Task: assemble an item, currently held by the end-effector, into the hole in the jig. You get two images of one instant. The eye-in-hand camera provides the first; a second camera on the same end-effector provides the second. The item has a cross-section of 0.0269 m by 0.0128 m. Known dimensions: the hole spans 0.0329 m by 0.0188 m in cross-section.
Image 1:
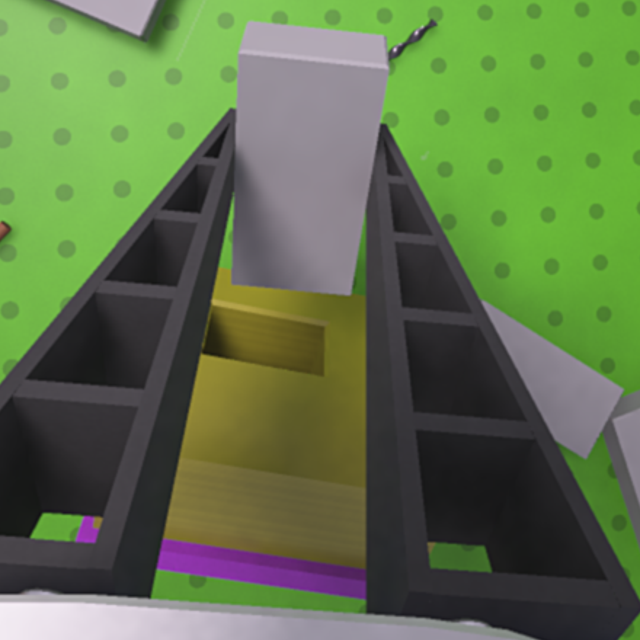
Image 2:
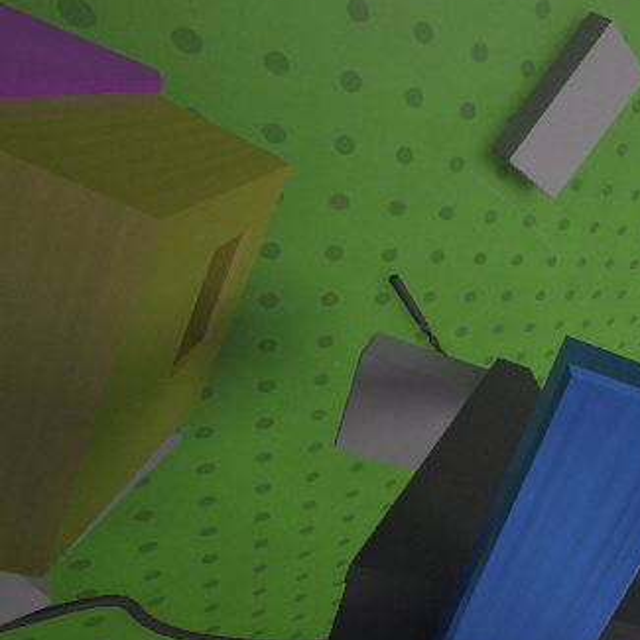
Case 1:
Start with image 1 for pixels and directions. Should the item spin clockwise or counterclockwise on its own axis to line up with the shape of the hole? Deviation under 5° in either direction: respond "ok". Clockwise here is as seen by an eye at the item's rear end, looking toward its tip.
ok

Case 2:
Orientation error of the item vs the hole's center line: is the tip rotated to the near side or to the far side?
far side

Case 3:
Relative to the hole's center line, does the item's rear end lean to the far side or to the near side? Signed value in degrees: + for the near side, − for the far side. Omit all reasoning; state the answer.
8

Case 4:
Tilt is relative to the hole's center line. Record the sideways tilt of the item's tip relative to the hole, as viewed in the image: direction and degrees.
Right, 7°

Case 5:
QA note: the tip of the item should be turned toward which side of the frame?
Left

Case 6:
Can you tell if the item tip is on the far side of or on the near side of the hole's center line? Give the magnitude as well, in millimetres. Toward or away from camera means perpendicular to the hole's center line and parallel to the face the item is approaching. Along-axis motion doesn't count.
14.5 mm to the near side

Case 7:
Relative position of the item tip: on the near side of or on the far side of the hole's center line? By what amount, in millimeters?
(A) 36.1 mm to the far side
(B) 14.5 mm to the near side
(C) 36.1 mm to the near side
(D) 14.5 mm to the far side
B

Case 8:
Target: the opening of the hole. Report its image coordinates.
(267, 336)

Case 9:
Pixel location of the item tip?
(292, 271)

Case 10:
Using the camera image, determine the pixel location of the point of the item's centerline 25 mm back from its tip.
(301, 187)

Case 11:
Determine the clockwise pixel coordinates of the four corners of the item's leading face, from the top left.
(241, 248), (347, 258), (347, 294), (234, 284)

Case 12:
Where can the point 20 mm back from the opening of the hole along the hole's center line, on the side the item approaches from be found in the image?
(282, 280)

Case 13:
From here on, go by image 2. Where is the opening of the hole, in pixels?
(211, 301)

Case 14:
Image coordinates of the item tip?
(354, 389)

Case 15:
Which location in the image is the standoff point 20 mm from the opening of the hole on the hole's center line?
(303, 337)

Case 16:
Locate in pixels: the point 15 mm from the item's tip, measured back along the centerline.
(418, 408)

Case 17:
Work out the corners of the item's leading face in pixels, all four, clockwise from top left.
(375, 334), (350, 420), (333, 444), (360, 353)

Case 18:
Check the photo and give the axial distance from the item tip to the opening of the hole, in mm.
35.4

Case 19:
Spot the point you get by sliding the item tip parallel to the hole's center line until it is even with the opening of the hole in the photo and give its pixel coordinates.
(181, 326)

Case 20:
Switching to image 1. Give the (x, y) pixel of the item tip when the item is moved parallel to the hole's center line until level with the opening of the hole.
(262, 377)
